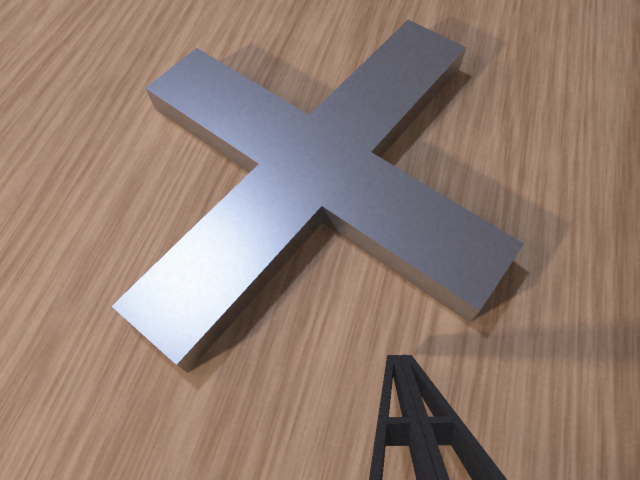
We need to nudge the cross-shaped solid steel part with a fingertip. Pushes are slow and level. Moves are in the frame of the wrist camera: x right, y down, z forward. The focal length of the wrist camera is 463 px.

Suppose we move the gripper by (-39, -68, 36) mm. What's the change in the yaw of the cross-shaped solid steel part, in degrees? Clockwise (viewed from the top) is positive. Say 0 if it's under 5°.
17

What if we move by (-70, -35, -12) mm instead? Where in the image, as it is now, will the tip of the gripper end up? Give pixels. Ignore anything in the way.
(148, 245)
